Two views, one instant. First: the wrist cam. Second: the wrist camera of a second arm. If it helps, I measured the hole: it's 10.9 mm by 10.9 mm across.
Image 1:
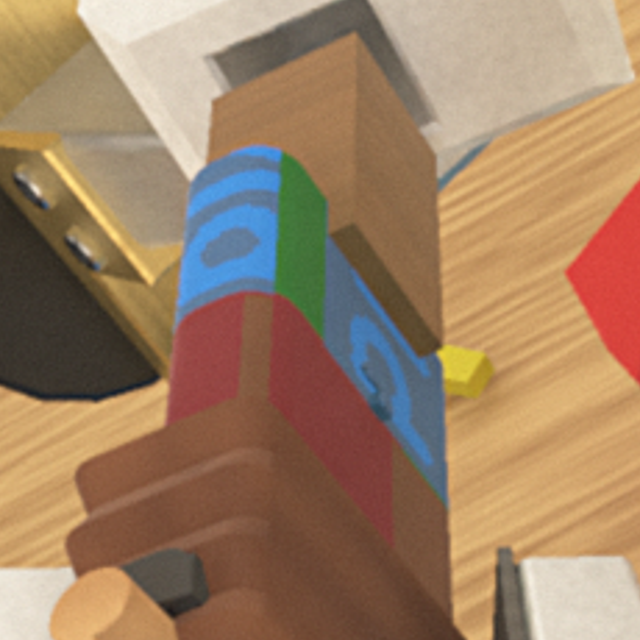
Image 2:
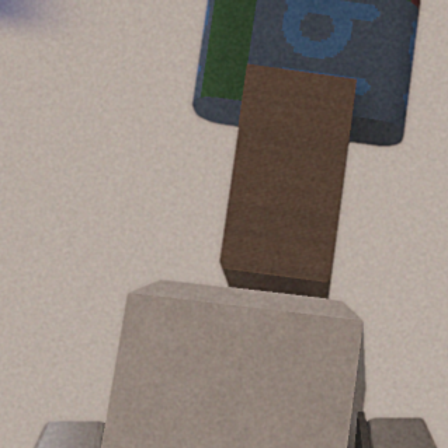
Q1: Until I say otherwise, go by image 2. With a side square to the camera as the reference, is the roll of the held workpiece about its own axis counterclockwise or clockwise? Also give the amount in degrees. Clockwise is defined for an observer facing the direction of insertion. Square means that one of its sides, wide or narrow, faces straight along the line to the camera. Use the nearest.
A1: 4° clockwise

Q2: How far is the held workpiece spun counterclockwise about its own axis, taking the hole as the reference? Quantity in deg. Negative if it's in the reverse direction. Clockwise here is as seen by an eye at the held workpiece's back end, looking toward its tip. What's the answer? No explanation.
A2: 4

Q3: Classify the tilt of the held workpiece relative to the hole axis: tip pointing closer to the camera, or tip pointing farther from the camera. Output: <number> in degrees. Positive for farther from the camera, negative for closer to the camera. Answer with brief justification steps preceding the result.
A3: Tip at (276, 287)
20 mm back along its center line: (302, 93)
If it were straight, that would be at (303, 99)
The difference has a component of 5.5 px closer to the camera
At about 4.57 px/mm, that's 5.5 / 4.57 = 1.2 mm
Its back end leans asin(1.2 / 20) = 3° that way, so its tip points farther from the camera
Answer: 3

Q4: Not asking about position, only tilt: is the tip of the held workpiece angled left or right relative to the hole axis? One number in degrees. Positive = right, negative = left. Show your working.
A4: Tip at (276, 287)
20 mm back along its center line: (302, 93)
If it were straight, that would be at (303, 99)
The difference has a component of 1.7 px left
At about 9.96 px/mm, that's 1.7 / 9.96 = 0.2 mm
Its back end leans asin(0.2 / 20) = 1° that way, so its tip points right
Answer: 1

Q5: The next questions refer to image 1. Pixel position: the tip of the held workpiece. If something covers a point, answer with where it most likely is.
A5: (326, 123)

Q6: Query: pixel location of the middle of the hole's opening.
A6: (325, 94)

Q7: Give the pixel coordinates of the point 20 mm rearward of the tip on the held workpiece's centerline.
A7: (321, 322)

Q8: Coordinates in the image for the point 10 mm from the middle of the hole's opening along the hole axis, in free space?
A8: (332, 181)

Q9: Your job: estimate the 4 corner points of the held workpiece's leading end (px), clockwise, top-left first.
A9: (218, 96), (354, 32), (430, 149), (300, 208)

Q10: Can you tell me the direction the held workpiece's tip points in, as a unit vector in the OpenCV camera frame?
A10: [-0.07, -0.73, 0.68]

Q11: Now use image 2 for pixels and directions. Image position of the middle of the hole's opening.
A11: (270, 319)

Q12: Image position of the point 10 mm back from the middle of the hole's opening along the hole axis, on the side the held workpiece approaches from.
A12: (284, 222)

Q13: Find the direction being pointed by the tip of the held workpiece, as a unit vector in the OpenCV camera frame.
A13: [-0.12, 0.99, -0.10]

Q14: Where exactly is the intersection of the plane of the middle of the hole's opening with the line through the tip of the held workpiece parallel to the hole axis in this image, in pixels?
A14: (271, 319)

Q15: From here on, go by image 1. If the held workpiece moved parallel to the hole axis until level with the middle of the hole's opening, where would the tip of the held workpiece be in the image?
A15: (324, 96)

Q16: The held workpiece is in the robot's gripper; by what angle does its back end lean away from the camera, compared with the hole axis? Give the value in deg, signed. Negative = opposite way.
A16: 1
